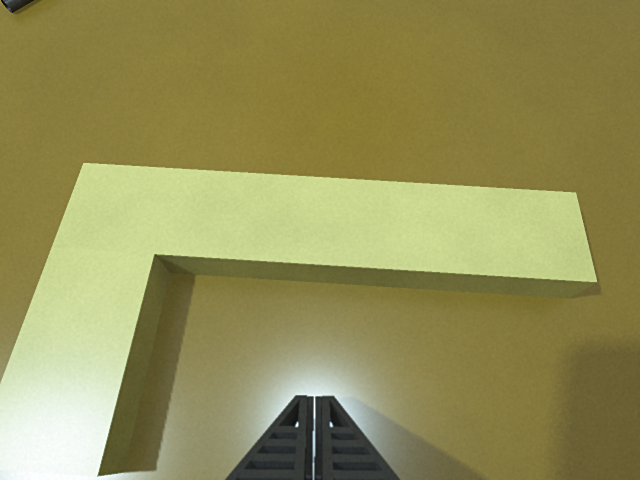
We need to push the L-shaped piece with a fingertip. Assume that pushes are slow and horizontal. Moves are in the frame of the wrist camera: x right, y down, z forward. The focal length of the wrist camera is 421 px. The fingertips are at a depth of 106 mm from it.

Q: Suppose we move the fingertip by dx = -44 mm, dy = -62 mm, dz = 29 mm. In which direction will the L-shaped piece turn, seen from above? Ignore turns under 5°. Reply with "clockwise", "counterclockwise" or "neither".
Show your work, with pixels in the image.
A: The push goes from [314, 403] to [179, 176].
In the image, it goes mostly up.
The center of mass is at [267, 259].
The push's line passes left of the center of mass.
Pushing up, left of the center of mass, turns it clockwise.
Answer: clockwise
